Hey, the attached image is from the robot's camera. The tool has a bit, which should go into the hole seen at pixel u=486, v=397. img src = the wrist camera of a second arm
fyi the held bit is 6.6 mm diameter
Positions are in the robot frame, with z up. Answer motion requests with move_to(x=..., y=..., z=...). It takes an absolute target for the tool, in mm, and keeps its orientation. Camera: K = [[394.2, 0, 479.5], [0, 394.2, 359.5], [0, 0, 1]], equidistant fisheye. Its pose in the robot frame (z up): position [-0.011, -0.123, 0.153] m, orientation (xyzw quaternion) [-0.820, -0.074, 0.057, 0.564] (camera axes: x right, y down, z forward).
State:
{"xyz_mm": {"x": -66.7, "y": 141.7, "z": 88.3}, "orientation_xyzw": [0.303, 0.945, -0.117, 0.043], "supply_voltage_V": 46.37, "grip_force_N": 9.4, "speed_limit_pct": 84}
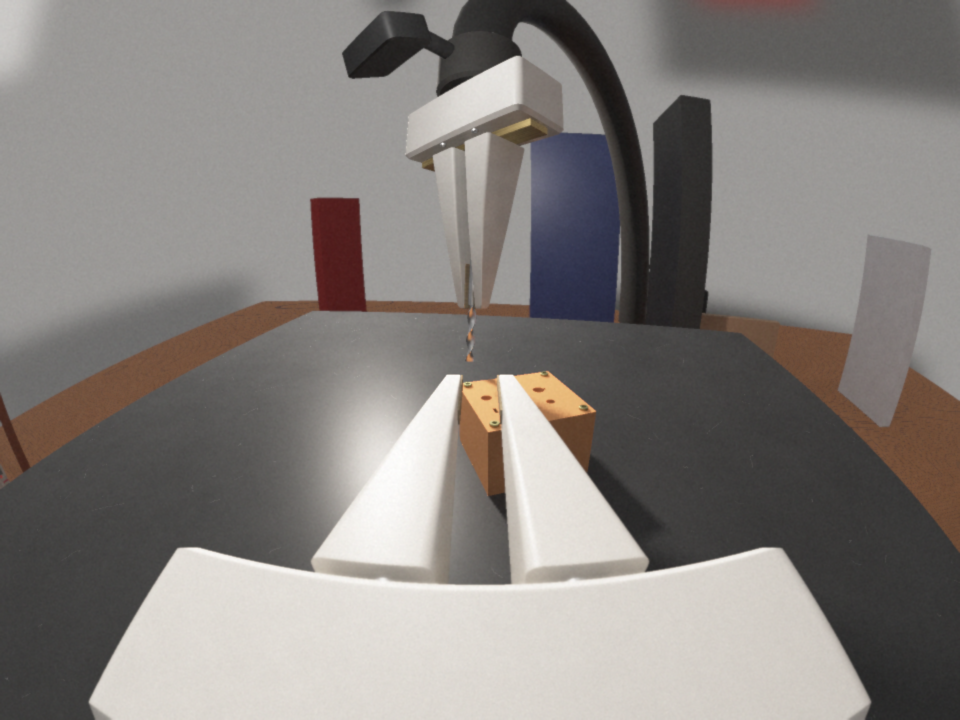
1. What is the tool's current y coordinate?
141.7

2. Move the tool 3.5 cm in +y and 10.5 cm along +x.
move_to(x=38.3, y=176.7, z=88.3)
